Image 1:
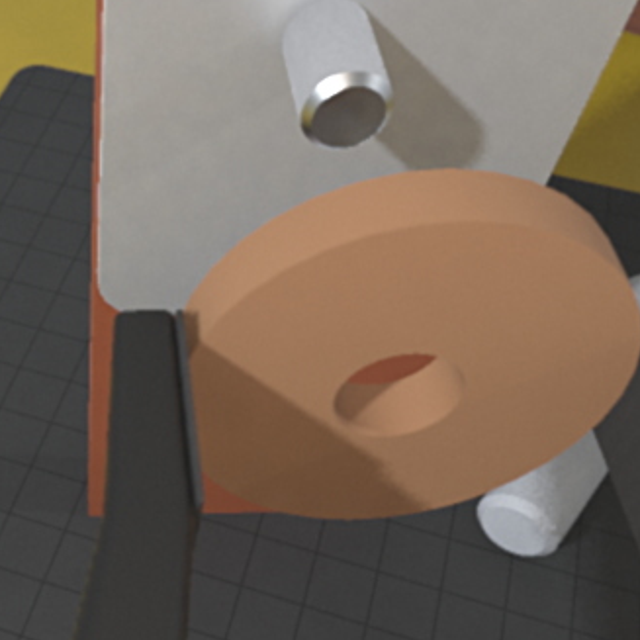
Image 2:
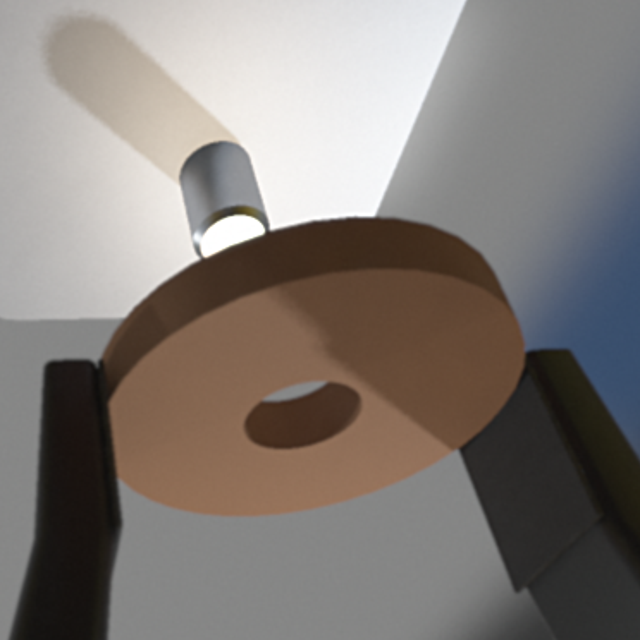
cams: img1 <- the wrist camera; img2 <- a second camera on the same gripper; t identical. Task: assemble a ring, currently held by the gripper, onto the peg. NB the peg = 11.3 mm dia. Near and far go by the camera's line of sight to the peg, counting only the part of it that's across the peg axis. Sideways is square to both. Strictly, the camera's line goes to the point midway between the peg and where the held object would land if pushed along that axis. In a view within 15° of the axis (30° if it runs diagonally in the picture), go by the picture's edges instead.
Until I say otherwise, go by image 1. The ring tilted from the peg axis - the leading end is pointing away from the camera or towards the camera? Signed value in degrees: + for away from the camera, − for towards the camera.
3
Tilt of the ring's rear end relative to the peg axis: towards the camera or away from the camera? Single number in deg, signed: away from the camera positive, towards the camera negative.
-3
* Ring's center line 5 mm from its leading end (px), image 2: (297, 399)
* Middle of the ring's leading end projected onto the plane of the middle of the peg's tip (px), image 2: (243, 205)
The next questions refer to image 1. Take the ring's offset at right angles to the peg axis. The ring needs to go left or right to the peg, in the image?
Right
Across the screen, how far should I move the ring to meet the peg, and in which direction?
2.8 mm to the right
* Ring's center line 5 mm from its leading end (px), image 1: (393, 378)
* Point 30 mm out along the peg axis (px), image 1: (400, 298)
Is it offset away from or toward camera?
Away
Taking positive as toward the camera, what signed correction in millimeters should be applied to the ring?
+5.9 mm
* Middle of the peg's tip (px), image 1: (348, 117)
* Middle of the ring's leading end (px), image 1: (384, 344)
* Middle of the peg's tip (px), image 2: (232, 241)
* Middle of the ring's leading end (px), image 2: (288, 367)
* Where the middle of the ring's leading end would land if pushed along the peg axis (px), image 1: (335, 161)
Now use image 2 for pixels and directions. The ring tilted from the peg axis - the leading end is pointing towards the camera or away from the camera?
Towards
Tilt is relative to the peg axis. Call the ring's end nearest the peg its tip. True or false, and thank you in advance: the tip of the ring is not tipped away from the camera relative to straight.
True
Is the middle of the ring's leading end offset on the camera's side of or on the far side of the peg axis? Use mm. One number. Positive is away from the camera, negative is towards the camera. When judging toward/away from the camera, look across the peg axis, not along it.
-5.9
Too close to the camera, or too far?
Too close.
